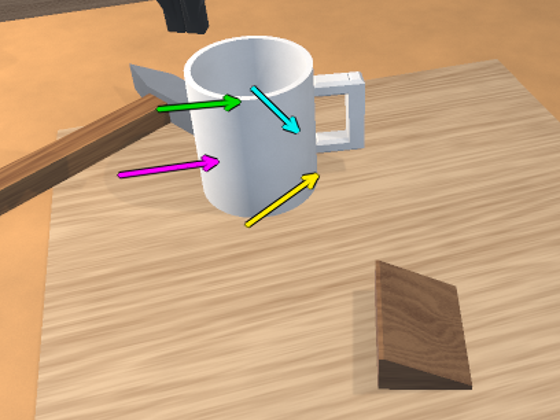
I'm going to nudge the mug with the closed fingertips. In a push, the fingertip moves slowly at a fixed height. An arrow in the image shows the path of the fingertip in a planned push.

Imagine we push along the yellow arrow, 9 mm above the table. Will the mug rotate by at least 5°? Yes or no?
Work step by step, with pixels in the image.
The push goes from (247, 224) to (315, 175).
In the image, it goes mostly right.
The center of mass is at (267, 132). Projected to the push's height, it's at (270, 166).
The push's line passes below the center of mass.
Pushing right, below the center of mass, turns it counterclockwise.
Answer: Yes
